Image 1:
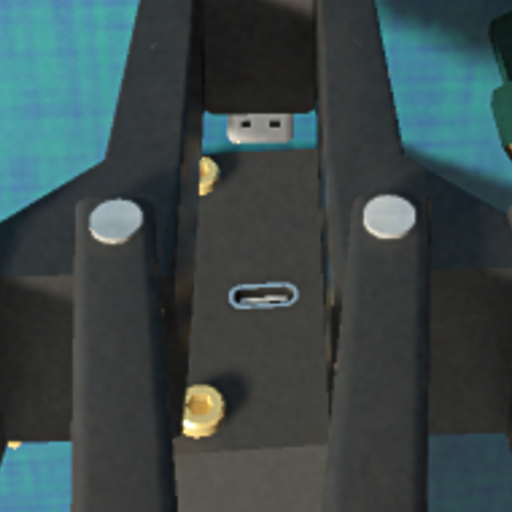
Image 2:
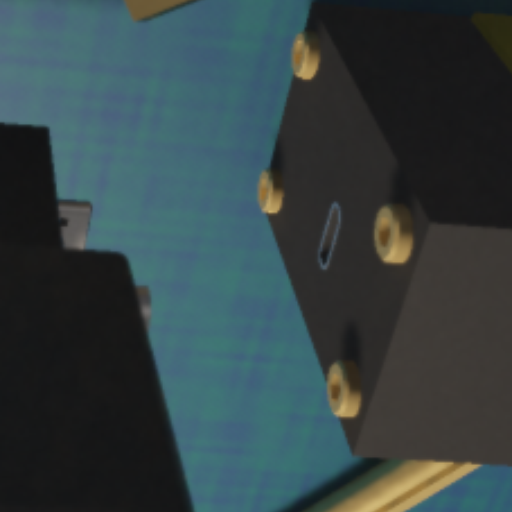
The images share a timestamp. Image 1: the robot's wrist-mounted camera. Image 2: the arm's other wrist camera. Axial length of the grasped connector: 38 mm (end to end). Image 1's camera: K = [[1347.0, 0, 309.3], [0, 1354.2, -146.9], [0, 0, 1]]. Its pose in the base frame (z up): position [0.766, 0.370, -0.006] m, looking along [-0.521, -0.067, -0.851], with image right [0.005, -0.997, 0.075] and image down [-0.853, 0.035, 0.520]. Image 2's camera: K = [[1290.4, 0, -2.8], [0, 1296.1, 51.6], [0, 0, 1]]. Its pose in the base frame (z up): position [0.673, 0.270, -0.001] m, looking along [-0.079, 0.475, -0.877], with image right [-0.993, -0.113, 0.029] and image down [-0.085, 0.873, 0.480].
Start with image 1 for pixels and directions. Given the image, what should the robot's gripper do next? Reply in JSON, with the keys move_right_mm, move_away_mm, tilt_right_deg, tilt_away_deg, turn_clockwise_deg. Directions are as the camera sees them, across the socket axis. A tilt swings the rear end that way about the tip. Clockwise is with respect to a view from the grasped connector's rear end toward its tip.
{"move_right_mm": 0.0, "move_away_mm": 2.5, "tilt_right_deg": 0, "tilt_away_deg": 0, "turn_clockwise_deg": -3}
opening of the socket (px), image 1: [263, 295]
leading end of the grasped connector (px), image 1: [260, 137]
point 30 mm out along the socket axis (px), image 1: [260, 136]
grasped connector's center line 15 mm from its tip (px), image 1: [259, 44]
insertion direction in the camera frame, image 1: [-0.01, 0.85, 0.52]
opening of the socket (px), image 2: [329, 236]
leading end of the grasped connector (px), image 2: [87, 229]
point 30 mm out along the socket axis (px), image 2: [102, 218]
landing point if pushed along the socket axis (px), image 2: [334, 247]
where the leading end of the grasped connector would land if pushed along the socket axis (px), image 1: [264, 309]

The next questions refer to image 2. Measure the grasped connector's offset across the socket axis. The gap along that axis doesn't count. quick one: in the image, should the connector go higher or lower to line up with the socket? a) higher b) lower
a

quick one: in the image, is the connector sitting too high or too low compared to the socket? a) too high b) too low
b

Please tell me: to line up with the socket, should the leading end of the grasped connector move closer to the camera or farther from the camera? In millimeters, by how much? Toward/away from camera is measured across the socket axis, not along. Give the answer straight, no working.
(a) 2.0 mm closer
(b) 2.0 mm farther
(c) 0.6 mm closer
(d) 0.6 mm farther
b
